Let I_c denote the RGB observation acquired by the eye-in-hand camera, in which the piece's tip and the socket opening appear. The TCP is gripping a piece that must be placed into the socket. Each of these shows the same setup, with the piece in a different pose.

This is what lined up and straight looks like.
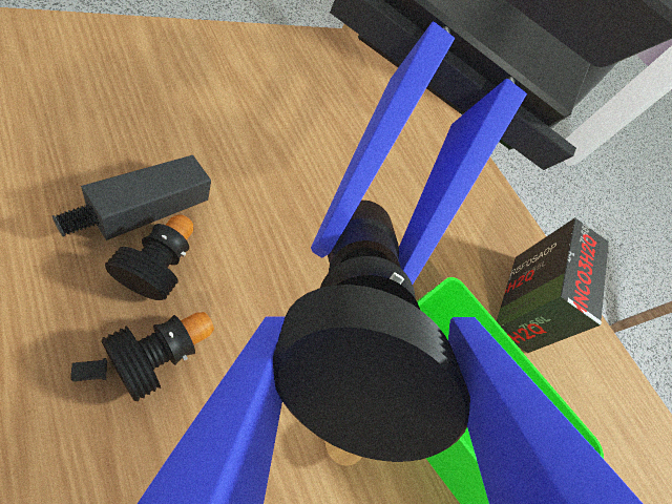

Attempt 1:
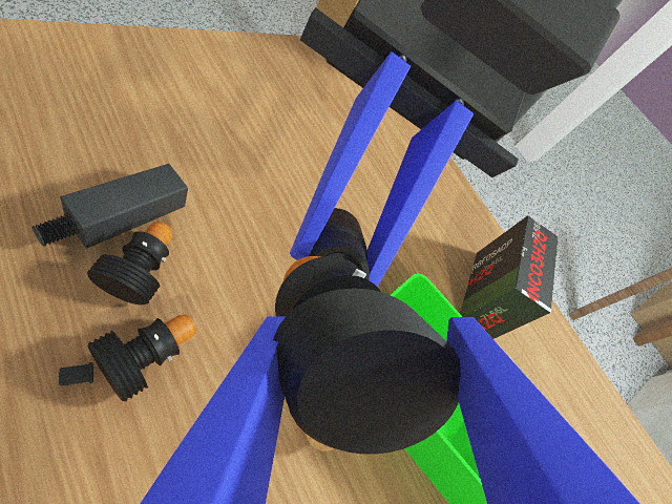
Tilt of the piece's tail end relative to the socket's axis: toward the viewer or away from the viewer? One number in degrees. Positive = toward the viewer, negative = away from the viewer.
-1
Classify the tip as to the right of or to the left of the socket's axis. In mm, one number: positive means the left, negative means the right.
11.3
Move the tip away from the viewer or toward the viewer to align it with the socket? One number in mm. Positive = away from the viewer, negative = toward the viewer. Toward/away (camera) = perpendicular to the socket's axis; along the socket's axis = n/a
10.0
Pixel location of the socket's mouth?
(338, 275)
